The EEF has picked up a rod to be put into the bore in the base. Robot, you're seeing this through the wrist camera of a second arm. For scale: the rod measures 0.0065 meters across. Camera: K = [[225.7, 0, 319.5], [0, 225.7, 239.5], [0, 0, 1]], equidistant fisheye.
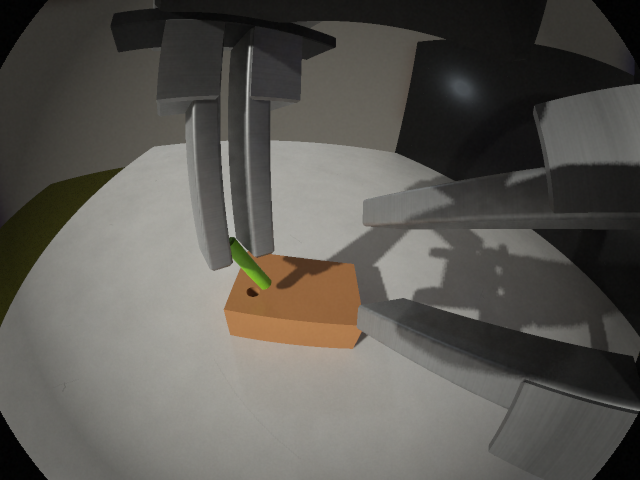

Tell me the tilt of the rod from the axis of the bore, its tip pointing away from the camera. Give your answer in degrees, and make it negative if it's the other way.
2

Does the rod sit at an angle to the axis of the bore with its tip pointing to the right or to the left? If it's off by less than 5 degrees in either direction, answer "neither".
right

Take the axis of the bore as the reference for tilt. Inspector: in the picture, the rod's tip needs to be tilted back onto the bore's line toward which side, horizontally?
Left
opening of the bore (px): (253, 291)
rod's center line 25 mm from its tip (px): (235, 250)
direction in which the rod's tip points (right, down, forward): [0.38, 0.69, 0.62]
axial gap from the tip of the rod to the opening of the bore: 6.2 mm
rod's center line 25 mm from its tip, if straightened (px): (267, 242)
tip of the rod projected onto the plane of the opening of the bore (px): (267, 293)
